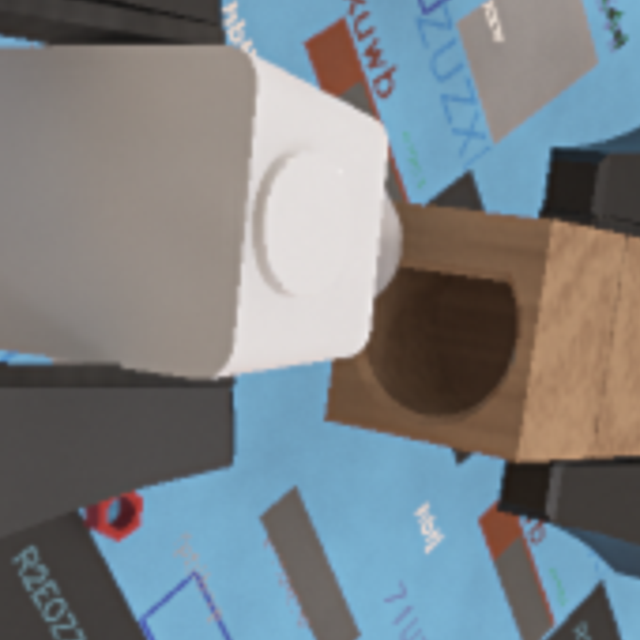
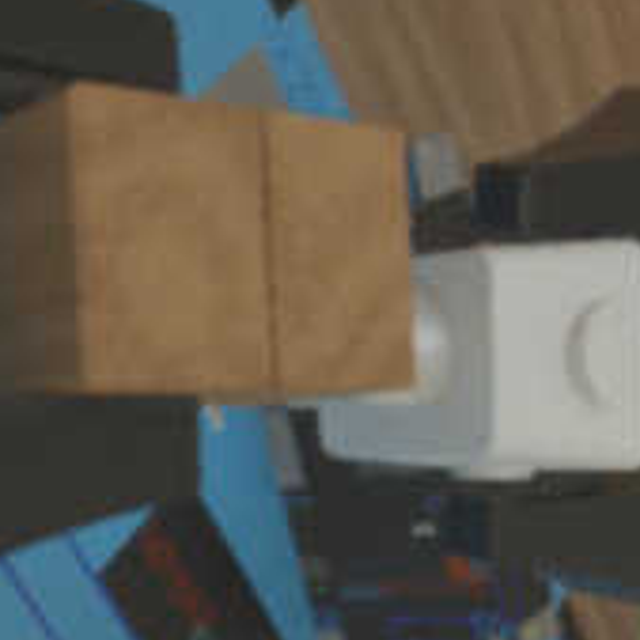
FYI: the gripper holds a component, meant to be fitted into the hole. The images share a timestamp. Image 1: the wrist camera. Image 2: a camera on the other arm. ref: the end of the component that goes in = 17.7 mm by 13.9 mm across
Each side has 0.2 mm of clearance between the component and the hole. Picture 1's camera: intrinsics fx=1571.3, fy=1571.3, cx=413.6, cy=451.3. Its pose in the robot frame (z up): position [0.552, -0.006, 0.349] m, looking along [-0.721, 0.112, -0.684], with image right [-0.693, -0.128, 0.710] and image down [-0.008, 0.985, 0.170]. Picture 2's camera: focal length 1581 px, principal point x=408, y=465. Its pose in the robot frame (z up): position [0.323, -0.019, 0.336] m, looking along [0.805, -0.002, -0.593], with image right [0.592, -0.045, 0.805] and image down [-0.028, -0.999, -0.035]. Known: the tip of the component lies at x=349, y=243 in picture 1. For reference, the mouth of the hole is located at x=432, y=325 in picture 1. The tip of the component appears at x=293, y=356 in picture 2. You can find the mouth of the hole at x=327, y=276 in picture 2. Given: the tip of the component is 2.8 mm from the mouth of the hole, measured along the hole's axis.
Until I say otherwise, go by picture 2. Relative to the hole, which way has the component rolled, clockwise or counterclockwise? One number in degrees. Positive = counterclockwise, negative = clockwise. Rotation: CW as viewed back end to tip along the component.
3

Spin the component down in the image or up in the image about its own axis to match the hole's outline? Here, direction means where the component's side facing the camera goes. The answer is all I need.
up
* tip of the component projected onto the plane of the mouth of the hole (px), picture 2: x=271, y=356
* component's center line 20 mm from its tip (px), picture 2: x=437, y=358
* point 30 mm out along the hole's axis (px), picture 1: x=237, y=309

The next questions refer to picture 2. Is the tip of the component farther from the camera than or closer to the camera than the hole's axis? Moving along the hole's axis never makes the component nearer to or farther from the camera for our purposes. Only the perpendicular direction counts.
farther

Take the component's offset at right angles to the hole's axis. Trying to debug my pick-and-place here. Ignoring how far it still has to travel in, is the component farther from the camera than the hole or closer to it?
Farther
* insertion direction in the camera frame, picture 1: [0.55, -0.02, 0.84]
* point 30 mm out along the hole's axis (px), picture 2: x=542, y=289
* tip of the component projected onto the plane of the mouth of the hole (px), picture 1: x=365, y=246

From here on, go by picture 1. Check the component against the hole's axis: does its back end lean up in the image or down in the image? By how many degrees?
0°

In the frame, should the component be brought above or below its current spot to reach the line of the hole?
Below

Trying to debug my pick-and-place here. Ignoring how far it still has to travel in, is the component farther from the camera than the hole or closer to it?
Farther

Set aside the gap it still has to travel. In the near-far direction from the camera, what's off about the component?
It's too far from the camera.
